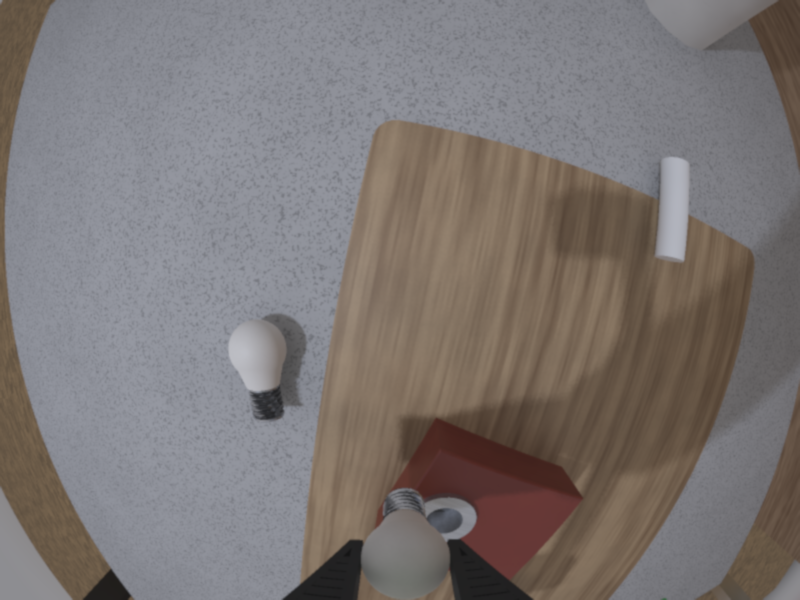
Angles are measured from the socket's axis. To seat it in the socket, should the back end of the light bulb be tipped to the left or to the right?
left
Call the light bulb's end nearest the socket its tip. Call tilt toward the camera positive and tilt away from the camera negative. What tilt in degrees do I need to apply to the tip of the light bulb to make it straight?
+6°
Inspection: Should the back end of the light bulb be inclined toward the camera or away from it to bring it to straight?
The back end should be inclined 6° away from the camera.
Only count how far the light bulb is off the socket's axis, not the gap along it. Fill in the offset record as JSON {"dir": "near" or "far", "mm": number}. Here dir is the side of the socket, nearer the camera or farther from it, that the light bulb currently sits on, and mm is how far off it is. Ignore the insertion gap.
{"dir": "near", "mm": 23.2}
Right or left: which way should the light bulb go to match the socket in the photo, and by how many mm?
Right, 17.1 mm
